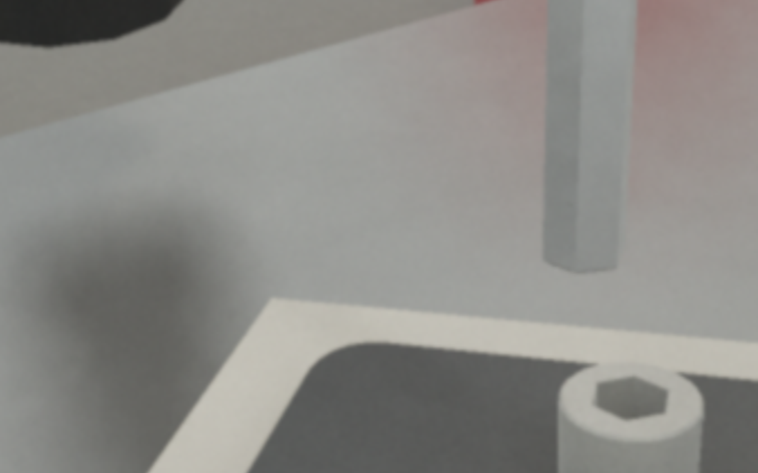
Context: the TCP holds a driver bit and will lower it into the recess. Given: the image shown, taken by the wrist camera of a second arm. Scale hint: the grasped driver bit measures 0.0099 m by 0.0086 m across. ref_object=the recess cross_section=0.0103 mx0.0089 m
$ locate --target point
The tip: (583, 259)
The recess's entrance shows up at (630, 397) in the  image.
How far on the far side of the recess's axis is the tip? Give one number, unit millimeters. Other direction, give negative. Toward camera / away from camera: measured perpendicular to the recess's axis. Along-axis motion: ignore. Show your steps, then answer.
Tip at (583, 259), recess at (630, 397)
Gap along the axis ≈ 21.1 mm
Pushed straight in, it lands at (580, 407)
Its miss has a component of 12.9 px toward the camera
Scale that way ≈ 4.52 px/mm
Offset = 12.9 / 4.52 = 2.9 mm
=> -2.9
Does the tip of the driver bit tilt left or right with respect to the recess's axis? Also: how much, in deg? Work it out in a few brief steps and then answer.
Tip at (583, 259)
20 mm back along its center line: (589, 93)
If it were straight, that would be at (587, 98)
The difference has a component of 1.7 px right
At about 9.38 px/mm, that's 1.7 / 9.38 = 0.2 mm
Its tail end leans asin(0.2 / 20) = 1° that way, so its tip points left
=> left, 1°
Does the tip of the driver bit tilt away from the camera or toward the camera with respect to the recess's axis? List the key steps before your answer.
If it were straight, the driver bit would be seen about 62° from end-on
It's seen about 67° from end-on
Its tail end leans 67 - 62 = 5° away from the camera, so its tip points toward the camera
=> toward
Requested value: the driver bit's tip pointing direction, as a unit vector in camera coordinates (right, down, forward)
[0.07, 0.91, 0.42]
